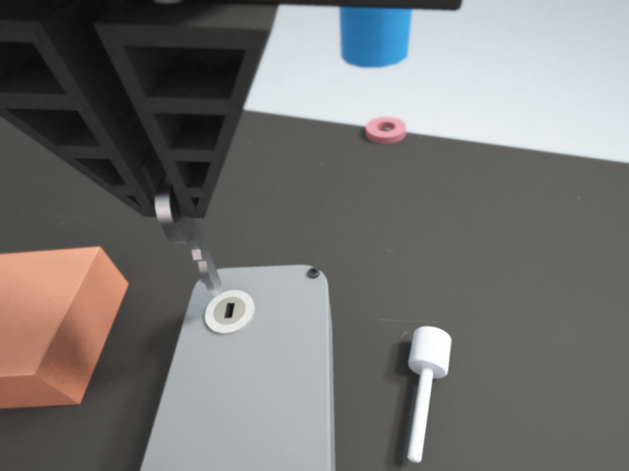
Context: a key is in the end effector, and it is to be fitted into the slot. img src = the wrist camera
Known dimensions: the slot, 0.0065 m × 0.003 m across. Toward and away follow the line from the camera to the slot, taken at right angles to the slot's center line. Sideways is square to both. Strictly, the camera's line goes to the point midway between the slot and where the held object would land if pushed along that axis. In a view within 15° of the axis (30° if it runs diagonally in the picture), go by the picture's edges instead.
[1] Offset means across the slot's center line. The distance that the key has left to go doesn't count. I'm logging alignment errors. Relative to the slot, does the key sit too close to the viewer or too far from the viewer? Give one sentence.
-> It sits too close to the viewer.

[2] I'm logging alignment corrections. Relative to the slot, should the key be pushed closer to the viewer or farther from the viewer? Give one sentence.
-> It should be pushed farther from the viewer.

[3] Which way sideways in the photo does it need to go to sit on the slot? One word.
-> right

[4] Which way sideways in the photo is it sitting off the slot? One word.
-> left

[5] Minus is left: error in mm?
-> -1.1 mm

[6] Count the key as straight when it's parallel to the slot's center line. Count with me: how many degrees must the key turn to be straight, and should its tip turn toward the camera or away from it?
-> 3 degrees, away from the camera.

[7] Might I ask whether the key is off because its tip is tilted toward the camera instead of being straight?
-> Yes

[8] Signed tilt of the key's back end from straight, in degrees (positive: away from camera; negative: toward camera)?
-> +3°

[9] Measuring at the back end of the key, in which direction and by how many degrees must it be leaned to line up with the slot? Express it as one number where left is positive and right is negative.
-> +2°

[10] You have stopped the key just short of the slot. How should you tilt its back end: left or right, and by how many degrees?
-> Left, 2°
